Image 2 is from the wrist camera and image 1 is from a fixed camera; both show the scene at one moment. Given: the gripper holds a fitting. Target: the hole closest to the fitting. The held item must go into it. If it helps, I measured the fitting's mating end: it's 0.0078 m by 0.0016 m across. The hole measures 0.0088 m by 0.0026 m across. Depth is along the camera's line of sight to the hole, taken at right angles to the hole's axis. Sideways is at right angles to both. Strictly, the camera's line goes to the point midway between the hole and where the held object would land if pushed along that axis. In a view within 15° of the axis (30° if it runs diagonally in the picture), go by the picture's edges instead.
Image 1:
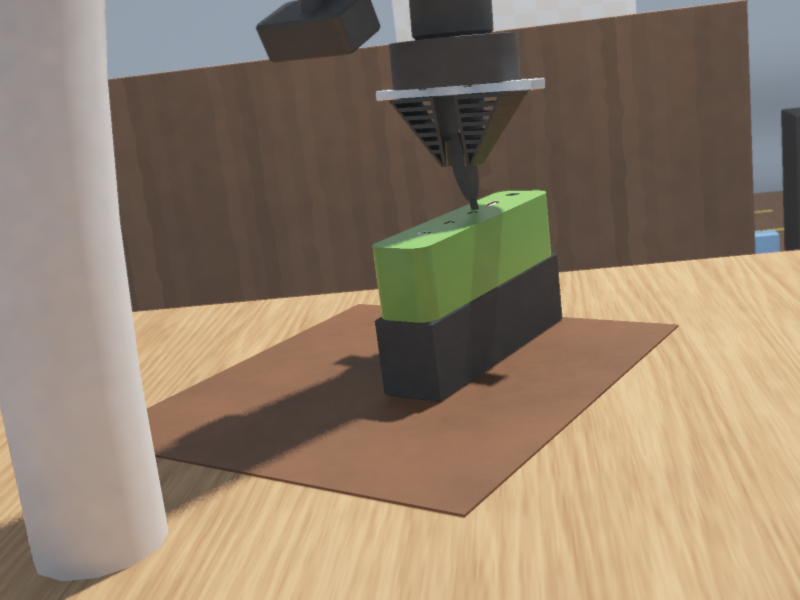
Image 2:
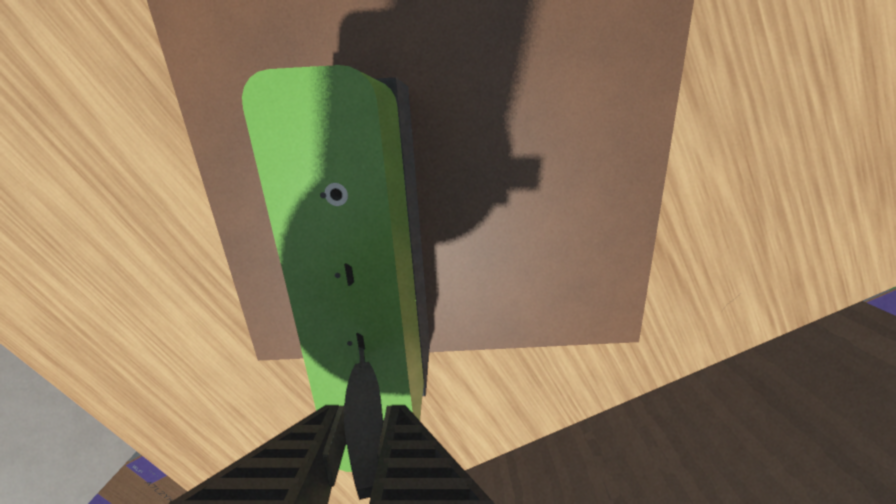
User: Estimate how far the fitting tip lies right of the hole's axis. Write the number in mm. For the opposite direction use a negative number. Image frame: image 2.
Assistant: +2.0
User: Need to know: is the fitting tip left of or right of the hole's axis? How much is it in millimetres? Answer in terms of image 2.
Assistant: right, 2.0 mm
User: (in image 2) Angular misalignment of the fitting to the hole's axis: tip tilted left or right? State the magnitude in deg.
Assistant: left, 15°
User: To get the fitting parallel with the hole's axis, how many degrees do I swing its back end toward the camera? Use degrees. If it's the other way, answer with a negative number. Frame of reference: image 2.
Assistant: +2
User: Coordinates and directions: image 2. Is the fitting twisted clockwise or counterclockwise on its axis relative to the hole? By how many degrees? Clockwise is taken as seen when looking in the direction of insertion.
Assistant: clockwise, 3°
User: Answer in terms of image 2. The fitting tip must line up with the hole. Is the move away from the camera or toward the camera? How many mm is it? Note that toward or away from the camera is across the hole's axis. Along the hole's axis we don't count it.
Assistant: toward, 4.5 mm
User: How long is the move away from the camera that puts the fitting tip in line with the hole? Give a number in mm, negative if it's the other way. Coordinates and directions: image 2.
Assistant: -4.5
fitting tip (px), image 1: [474, 209]
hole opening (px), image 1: [470, 212]
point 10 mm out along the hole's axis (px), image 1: [469, 196]
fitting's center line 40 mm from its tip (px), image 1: [460, 148]
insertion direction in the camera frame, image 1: [0.12, 0.96, 0.26]
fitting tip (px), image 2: [362, 354]
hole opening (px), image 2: [360, 342]
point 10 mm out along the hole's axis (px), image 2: [354, 359]
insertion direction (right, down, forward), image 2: [0.00, -0.36, 0.93]
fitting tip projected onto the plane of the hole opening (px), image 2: [362, 353]
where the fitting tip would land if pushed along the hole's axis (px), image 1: [474, 210]
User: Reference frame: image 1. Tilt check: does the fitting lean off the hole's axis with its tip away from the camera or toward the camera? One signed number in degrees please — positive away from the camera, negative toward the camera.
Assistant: -14
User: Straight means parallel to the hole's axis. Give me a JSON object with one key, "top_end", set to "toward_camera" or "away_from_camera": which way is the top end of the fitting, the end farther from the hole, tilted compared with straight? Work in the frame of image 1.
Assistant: {"top_end": "away_from_camera"}
